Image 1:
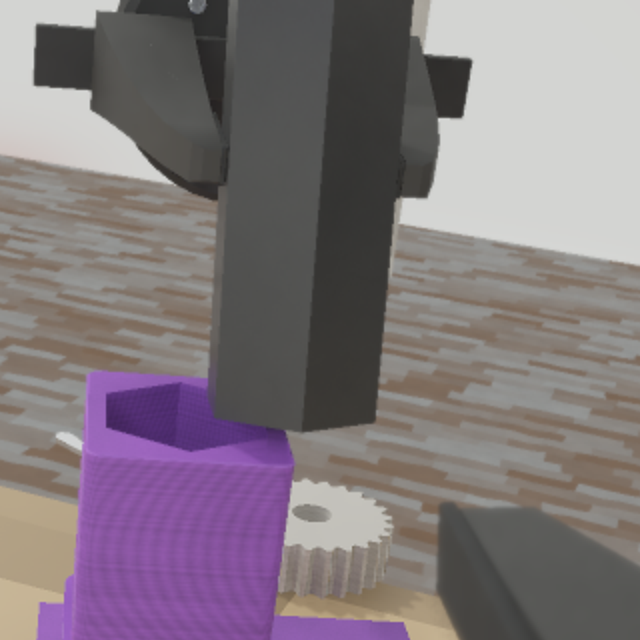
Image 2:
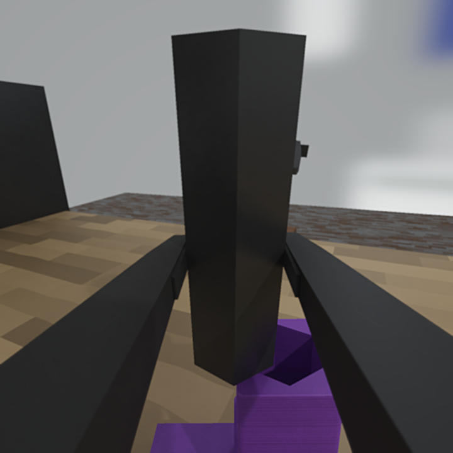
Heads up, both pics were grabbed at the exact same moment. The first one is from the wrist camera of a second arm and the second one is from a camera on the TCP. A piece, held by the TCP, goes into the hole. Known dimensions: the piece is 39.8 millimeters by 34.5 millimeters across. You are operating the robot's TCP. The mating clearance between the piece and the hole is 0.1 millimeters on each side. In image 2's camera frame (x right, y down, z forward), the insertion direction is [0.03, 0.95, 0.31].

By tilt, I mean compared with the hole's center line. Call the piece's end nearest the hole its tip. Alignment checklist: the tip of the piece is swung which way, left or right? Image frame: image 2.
left

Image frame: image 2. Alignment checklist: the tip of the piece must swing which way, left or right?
right

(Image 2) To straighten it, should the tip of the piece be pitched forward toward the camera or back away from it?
The tip should be pitched forward toward the camera.
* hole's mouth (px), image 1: (185, 415)
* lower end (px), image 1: (288, 409)
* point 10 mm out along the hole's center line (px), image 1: (189, 372)
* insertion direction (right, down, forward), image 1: [-0.08, 0.90, 0.42]
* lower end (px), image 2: (233, 346)
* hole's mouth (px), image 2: (281, 350)
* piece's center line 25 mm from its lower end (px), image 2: (234, 304)
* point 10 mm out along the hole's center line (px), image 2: (282, 332)
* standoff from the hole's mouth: 2.9 mm
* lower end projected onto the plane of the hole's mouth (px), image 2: (233, 351)
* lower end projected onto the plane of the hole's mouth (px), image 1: (287, 421)
